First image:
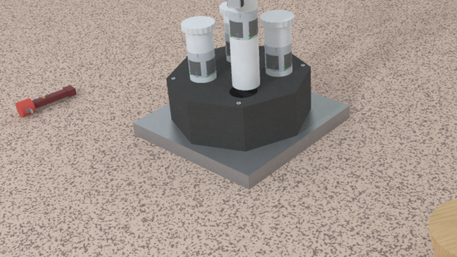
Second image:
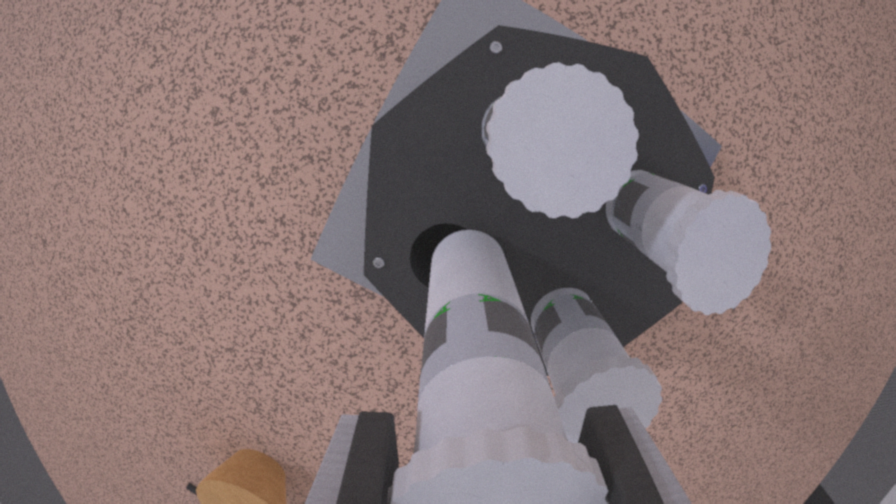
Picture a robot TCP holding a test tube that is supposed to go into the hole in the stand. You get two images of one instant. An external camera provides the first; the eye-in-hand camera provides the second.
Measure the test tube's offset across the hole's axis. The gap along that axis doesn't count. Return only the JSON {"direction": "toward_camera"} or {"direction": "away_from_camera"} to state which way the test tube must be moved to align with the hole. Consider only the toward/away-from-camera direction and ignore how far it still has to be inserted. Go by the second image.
{"direction": "toward_camera"}
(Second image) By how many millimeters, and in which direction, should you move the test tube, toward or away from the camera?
1.5 mm toward the camera
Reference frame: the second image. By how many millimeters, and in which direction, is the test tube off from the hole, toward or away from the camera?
1.5 mm away from the camera
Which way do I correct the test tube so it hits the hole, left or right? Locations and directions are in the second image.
left
